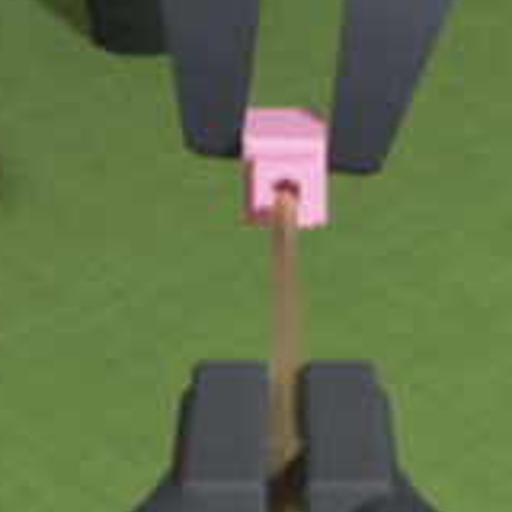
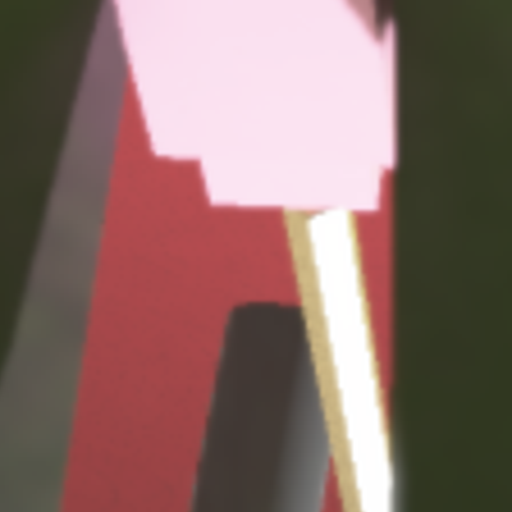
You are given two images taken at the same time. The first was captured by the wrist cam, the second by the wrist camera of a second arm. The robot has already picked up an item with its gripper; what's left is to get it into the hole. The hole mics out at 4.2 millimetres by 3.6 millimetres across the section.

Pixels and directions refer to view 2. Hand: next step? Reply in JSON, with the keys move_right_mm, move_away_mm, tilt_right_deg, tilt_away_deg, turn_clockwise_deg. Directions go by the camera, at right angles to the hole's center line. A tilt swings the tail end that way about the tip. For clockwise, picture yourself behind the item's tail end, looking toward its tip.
{"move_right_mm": 0.0, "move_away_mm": 0.0, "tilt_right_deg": 0, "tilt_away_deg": 0, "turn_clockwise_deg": 0}
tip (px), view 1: (284, 203)
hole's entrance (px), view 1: (284, 194)
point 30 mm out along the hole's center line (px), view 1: (285, 265)
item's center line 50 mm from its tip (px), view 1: (284, 340)
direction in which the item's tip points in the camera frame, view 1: [0.00, -0.39, 0.92]
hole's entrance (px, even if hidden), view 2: (304, 134)
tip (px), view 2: (314, 188)
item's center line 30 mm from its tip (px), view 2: (365, 474)
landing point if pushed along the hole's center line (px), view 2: (304, 134)
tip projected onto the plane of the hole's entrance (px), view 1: (284, 194)
